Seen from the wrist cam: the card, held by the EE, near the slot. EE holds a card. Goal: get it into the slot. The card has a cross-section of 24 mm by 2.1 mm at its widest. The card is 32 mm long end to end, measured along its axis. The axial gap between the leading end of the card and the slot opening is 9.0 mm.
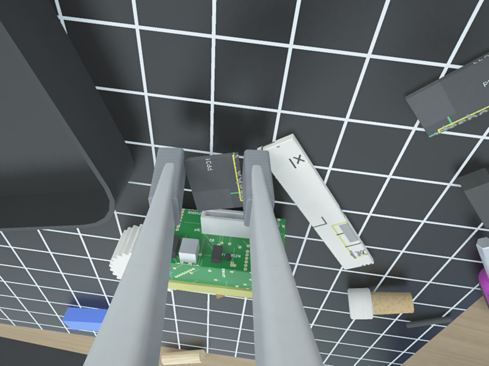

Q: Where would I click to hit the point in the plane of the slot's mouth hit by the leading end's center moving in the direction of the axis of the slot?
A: x=222, y=219
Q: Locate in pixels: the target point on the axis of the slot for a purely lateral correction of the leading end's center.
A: x=229, y=203
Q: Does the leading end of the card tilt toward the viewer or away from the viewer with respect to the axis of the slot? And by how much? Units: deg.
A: Toward, 4 deg
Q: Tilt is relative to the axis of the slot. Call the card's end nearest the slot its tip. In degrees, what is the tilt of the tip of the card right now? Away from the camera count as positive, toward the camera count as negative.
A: -4°
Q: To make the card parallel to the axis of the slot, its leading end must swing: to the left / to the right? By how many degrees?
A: Left, 8 deg
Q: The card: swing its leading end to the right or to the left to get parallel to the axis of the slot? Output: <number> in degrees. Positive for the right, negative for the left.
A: -8
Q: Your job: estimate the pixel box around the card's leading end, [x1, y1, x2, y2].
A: [197, 203, 246, 211]
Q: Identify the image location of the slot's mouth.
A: x=229, y=215
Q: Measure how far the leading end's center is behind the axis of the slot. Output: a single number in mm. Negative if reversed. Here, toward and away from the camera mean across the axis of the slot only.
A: -2.6
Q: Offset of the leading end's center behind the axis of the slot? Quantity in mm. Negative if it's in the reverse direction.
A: -2.6
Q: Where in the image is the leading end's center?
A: x=222, y=207
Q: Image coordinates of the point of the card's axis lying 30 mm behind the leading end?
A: x=211, y=160
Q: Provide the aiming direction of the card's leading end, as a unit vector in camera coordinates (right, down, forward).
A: [0.12, 0.74, 0.67]
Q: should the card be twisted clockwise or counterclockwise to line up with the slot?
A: clockwise
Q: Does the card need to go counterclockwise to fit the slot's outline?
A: No
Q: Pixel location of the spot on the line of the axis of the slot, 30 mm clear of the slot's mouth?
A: x=229, y=173
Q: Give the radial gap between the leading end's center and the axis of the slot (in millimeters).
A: 4.4 mm
